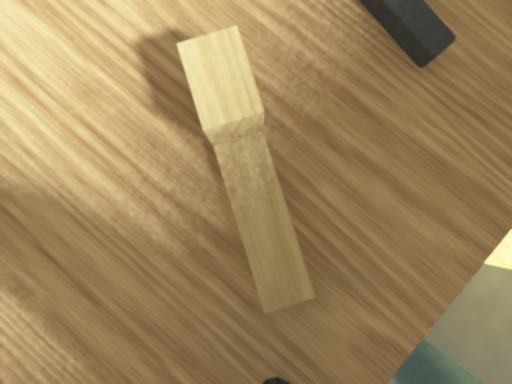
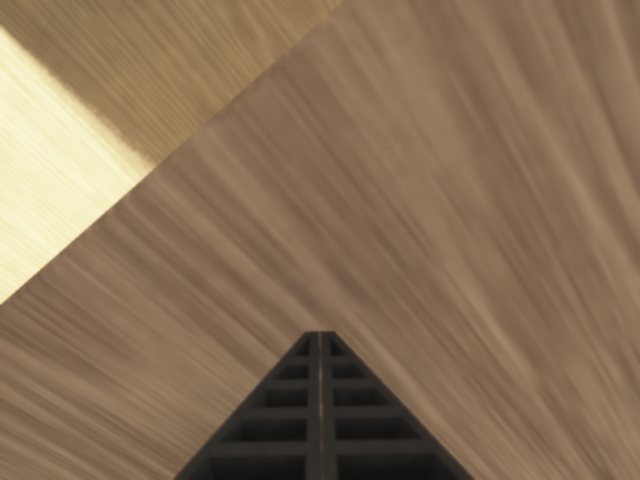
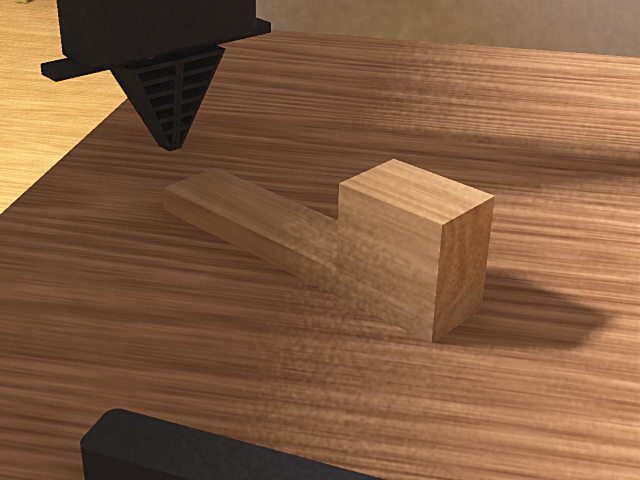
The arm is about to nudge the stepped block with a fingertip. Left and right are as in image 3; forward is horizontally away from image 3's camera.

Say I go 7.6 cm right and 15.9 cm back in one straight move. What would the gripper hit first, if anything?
The stepped block
